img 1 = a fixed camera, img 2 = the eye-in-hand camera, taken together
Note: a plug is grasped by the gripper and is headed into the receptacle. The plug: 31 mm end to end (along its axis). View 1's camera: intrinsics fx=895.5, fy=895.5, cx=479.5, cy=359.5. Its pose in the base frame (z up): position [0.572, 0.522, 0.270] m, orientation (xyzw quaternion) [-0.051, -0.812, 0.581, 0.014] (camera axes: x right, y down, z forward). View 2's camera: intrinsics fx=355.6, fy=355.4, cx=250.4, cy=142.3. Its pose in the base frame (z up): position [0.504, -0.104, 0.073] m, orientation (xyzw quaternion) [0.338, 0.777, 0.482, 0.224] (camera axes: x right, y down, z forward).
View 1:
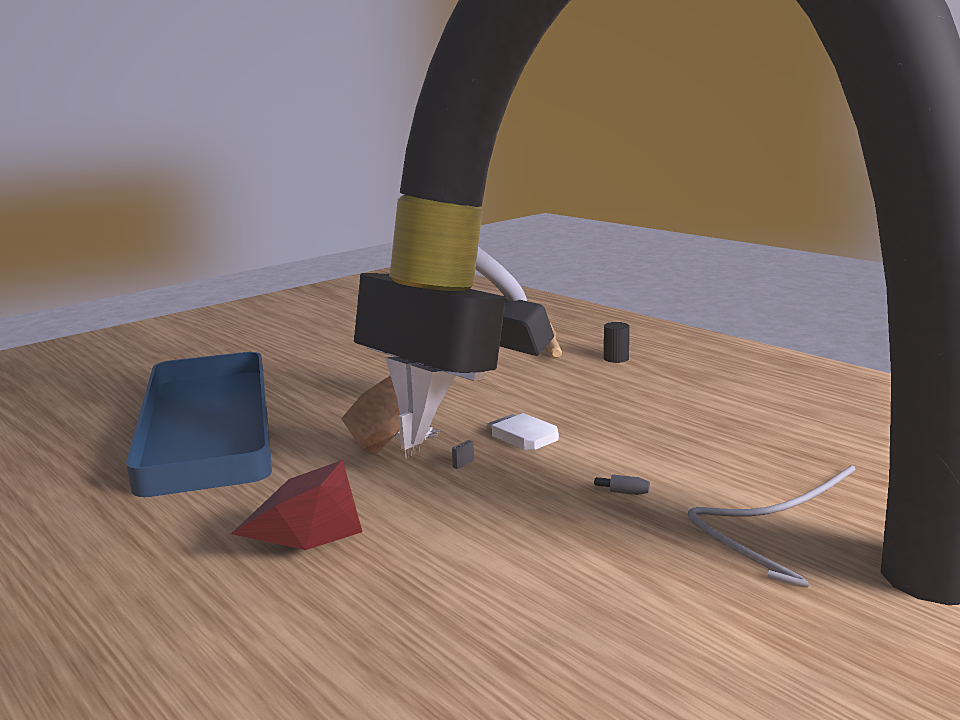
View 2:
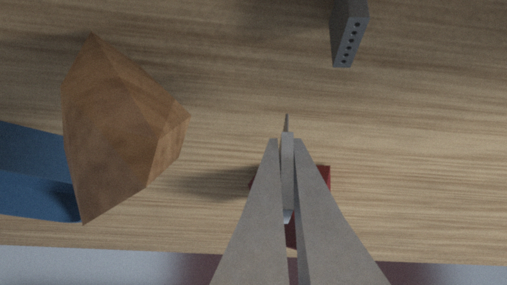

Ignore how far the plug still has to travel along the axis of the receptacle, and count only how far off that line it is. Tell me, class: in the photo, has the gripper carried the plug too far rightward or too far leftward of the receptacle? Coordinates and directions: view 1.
It has carried it too far leftward.

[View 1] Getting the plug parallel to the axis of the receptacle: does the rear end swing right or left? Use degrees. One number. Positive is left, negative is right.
-1

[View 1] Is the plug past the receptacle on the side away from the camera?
No

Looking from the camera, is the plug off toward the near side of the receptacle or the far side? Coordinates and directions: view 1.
Near side

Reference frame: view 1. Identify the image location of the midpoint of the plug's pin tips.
[412, 455]

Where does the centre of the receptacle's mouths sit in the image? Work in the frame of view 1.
[462, 444]

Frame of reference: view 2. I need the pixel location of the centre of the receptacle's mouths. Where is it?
[349, 44]

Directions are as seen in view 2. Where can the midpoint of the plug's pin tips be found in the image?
[285, 124]

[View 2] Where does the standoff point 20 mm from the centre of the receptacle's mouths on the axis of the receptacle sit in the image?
[359, 118]

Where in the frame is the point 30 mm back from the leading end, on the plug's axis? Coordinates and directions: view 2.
[284, 215]

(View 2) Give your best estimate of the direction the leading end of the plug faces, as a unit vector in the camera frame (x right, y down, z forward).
[0.05, -0.90, 0.43]

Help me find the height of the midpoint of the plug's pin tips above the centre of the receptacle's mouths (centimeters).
0.20 cm

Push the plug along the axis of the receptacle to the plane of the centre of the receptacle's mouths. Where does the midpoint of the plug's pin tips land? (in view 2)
[285, 118]

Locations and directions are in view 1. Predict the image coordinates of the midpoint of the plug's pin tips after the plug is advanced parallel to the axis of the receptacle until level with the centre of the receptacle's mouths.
[413, 457]
